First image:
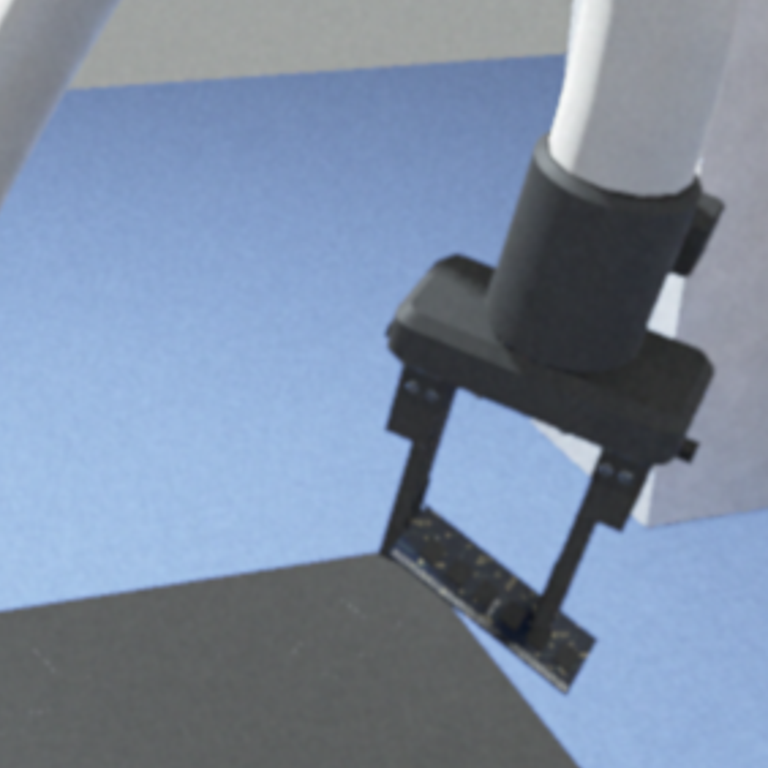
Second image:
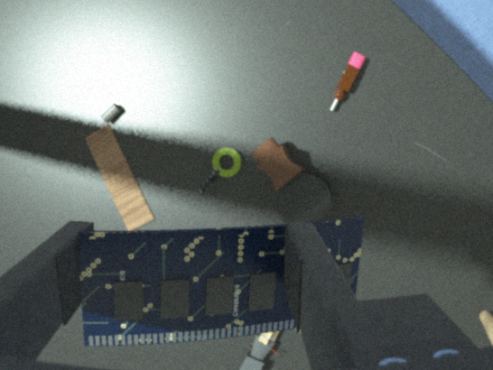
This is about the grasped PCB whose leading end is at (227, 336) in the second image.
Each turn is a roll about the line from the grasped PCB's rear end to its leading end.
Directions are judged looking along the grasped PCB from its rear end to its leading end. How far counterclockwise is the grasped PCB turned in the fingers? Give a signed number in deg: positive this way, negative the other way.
17
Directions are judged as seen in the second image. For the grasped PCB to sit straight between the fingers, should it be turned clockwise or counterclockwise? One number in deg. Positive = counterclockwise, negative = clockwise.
-17
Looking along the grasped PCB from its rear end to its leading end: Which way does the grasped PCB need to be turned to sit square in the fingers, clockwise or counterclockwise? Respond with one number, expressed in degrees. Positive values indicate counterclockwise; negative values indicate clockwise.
-17
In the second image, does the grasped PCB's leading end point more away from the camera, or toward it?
away
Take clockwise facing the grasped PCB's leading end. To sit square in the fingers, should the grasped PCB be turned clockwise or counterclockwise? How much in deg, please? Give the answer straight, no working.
17 degrees counterclockwise
